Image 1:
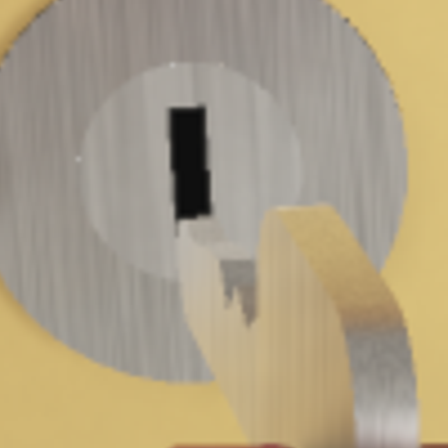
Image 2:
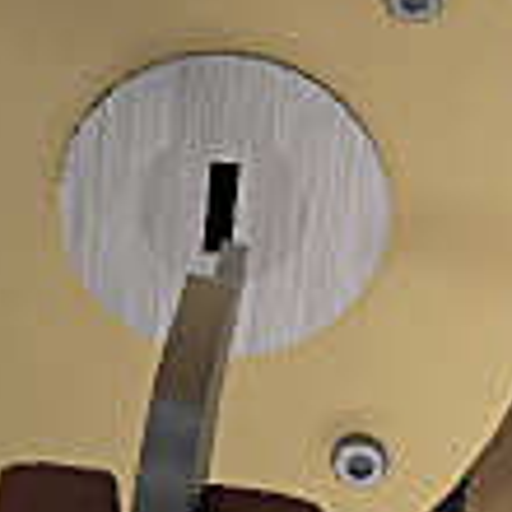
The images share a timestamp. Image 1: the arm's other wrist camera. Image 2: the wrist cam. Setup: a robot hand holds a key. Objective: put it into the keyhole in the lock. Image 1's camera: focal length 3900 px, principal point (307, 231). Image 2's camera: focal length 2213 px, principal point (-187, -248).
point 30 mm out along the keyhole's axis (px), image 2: (234, 393)
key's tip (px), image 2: (232, 277)
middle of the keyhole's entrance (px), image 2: (221, 208)
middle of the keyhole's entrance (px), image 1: (190, 172)
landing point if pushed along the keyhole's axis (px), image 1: (186, 188)
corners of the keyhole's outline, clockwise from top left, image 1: (166, 108), (205, 105), (213, 235), (175, 238)
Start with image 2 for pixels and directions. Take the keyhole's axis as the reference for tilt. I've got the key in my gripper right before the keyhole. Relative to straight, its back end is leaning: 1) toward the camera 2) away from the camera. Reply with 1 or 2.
1
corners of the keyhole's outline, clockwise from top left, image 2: (211, 160), (240, 163), (231, 255), (202, 252)
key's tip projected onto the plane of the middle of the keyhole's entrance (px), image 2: (225, 197)
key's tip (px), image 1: (193, 240)
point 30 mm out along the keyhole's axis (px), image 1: (205, 286)
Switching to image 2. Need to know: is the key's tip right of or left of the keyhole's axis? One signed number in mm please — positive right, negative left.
0.5
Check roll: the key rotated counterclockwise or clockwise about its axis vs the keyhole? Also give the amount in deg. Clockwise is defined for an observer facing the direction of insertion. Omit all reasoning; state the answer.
clockwise, 3.0 deg
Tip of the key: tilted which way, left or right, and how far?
6.7° to the right
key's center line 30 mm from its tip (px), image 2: (188, 444)
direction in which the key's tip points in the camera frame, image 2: [0.27, -0.12, 0.95]
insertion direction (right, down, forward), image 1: [-0.06, -0.22, 0.97]
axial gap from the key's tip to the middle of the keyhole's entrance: 14.3 mm
